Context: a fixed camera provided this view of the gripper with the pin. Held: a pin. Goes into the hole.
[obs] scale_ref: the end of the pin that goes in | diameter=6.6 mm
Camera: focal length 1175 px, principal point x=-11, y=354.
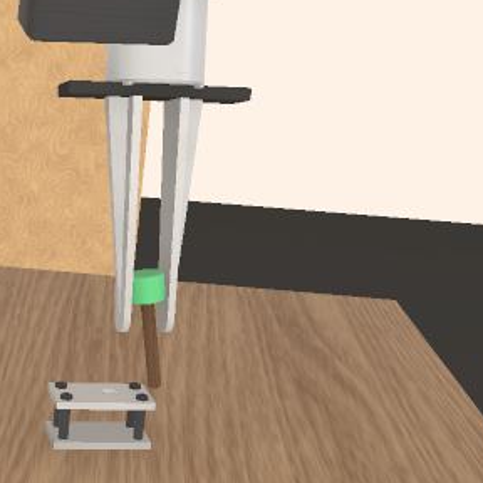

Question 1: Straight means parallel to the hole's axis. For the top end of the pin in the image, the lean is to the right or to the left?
left
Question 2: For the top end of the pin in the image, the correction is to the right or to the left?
right
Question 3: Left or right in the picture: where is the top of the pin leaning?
Left
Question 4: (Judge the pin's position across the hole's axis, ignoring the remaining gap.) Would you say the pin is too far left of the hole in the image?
No
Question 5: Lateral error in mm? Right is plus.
22.0 mm
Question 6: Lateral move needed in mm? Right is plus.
-22.0 mm
